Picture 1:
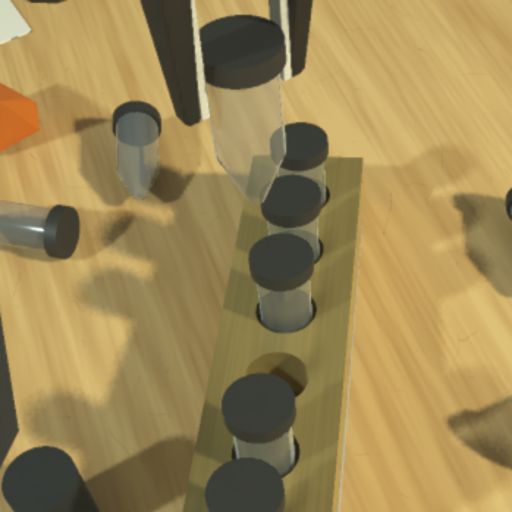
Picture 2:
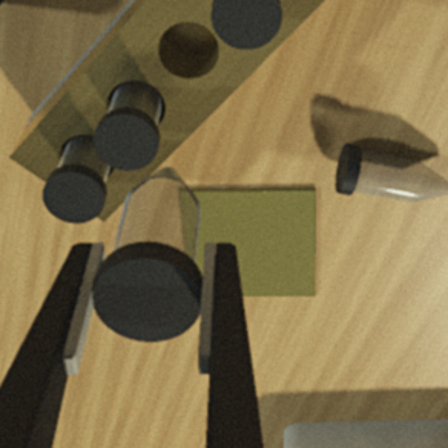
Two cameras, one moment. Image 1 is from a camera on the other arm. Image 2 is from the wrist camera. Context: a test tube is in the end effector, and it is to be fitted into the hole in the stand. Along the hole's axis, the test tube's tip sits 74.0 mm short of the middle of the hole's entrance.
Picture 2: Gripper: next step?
It's lined up and straight, so guide it straight in.
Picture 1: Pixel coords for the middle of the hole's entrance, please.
[276, 377]
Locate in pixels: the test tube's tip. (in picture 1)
[256, 198]
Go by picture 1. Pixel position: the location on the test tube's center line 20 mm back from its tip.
[248, 133]
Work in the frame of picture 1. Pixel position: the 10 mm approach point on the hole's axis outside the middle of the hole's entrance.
[274, 357]
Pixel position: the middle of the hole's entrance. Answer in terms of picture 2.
[188, 50]
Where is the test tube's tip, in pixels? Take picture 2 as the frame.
[168, 174]
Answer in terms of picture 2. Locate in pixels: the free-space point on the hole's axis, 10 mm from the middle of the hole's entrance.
[186, 63]
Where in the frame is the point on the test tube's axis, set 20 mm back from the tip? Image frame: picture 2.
[160, 223]
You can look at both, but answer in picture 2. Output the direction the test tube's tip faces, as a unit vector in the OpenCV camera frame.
[0.00, -0.48, 0.88]
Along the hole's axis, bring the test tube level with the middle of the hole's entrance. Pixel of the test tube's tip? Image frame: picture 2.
[187, 53]
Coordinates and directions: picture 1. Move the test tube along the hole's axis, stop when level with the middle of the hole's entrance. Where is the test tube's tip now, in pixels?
[277, 380]
